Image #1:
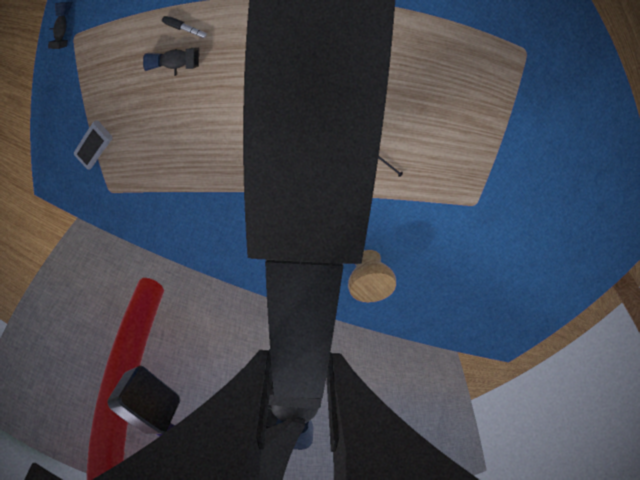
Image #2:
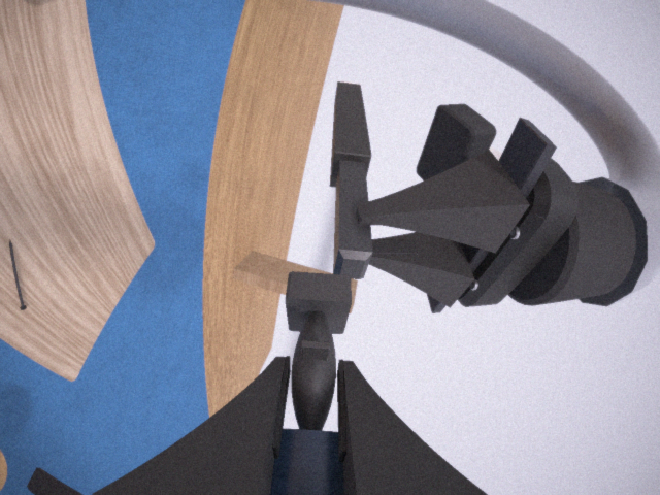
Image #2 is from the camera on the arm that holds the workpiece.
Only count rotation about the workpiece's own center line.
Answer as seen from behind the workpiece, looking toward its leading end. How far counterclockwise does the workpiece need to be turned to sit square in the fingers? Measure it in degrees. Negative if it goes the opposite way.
0

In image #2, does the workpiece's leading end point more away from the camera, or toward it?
Away
